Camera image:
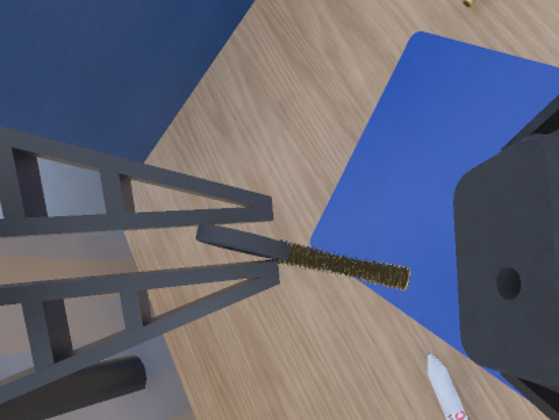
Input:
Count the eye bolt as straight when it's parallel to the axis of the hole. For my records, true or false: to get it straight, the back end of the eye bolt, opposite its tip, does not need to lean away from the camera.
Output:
True
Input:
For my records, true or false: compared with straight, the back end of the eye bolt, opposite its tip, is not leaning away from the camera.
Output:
False
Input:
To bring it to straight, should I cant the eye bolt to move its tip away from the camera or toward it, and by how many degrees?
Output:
Tip away from the camera, 14°
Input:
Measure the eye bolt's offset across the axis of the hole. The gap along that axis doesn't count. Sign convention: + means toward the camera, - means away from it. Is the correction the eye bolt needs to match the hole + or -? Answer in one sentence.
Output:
The correction is +.
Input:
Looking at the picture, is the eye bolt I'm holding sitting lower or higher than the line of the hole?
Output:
higher
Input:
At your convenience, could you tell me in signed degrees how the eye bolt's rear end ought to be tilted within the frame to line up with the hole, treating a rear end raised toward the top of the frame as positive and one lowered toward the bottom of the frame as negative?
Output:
-14°
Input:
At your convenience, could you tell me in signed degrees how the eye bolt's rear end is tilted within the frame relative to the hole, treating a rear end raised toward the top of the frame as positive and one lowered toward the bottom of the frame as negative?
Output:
+14°
